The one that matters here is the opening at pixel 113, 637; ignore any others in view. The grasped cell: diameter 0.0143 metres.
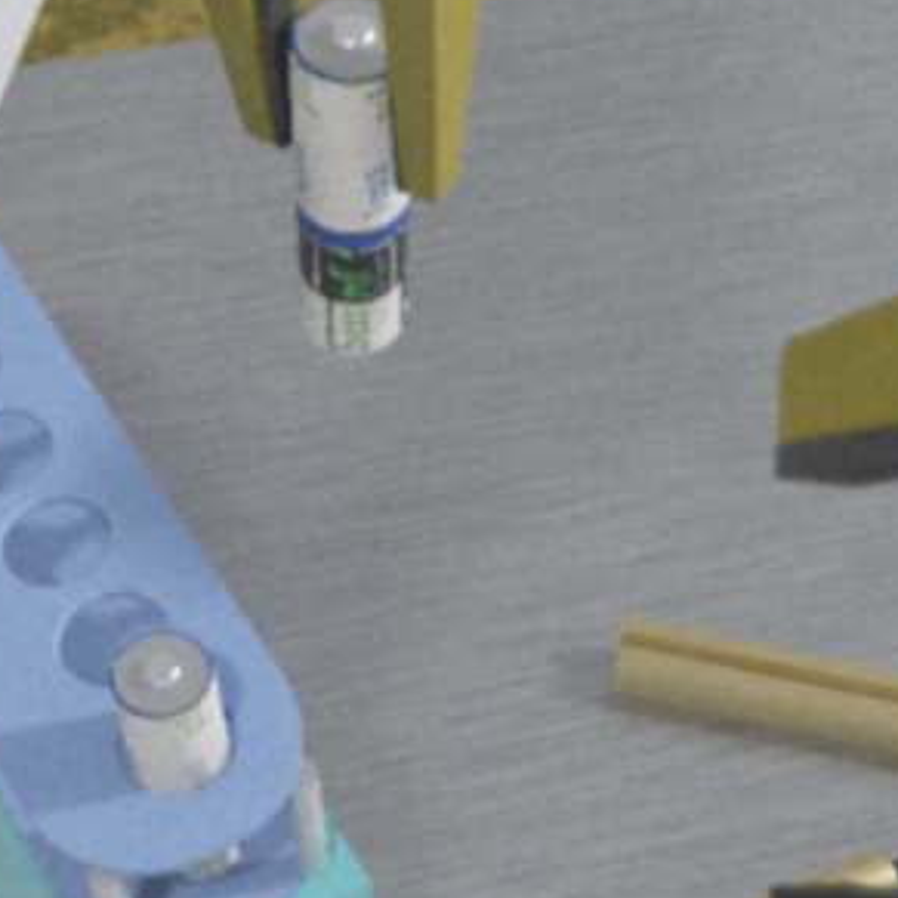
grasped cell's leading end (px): (352, 314)
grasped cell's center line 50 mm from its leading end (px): (352, 36)
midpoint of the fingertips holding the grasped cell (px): (350, 160)
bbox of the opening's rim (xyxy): [57, 591, 169, 685]
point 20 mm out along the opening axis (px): (93, 561)
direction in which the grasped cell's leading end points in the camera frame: [0.00, 0.48, 0.88]
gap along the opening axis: 42.7 mm
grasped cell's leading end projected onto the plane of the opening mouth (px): (363, 501)
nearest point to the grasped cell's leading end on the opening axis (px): (66, 461)
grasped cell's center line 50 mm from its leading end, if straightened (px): (335, 20)
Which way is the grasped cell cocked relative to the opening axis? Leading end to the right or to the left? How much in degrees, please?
left, 2°
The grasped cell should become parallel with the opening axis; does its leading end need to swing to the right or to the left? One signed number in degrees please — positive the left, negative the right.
-2
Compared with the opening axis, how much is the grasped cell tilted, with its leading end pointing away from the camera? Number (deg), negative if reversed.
+3
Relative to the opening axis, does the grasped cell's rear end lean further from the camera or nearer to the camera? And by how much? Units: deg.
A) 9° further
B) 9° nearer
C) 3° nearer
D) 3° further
C
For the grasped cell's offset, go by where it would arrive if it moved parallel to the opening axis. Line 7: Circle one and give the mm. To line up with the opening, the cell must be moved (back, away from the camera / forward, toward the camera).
Forward, toward the camera, 18.2 mm
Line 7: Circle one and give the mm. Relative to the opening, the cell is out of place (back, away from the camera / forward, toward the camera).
Back, away from the camera, 18.2 mm
